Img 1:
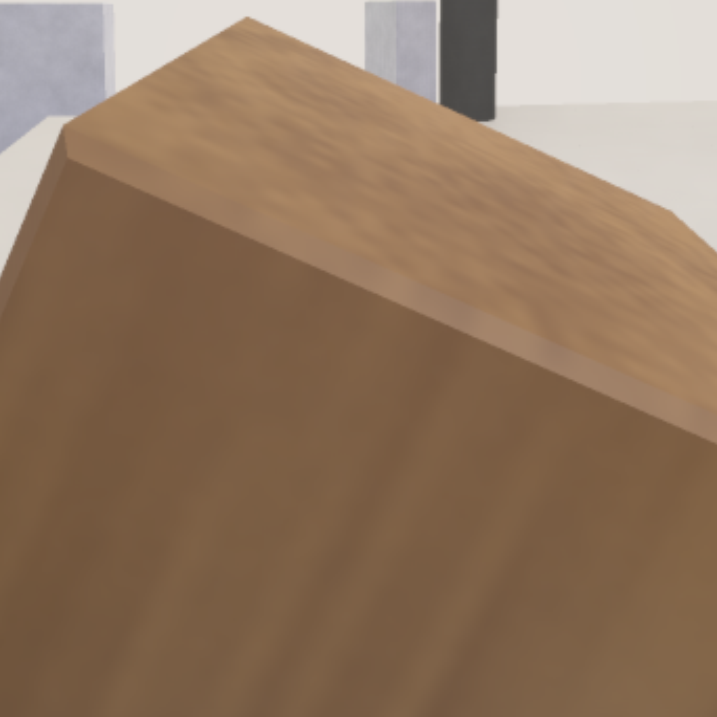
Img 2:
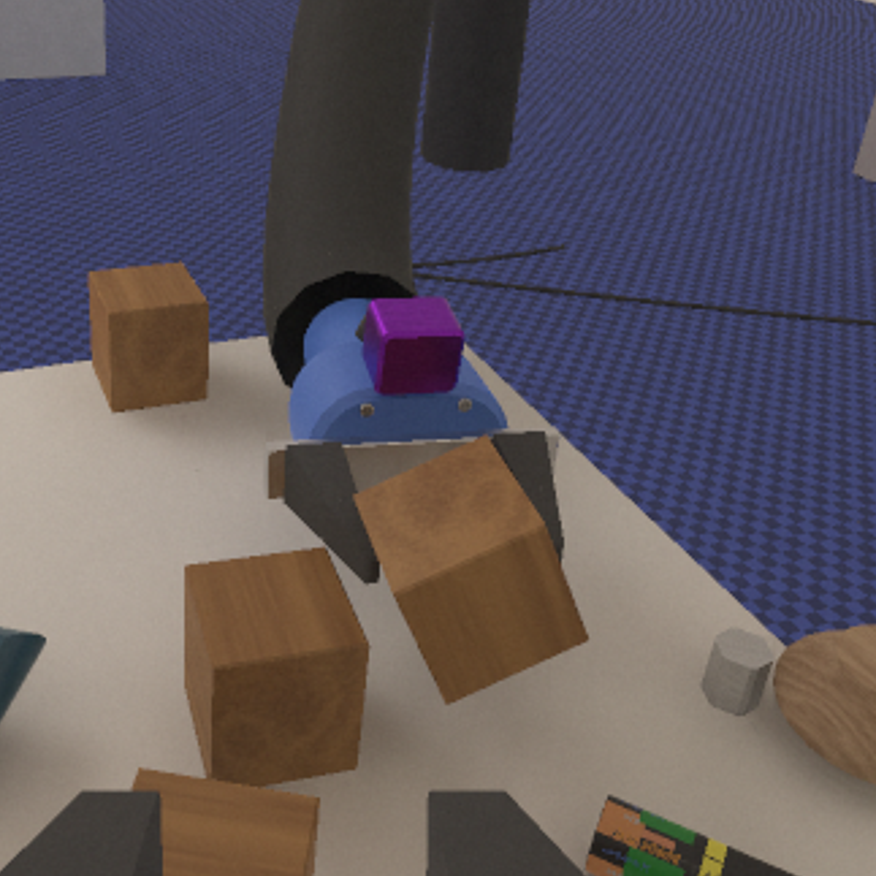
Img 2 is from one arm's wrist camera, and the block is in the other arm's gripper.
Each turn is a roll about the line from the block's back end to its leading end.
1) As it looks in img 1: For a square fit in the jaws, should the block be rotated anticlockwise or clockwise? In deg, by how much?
Anticlockwise, 24.9°
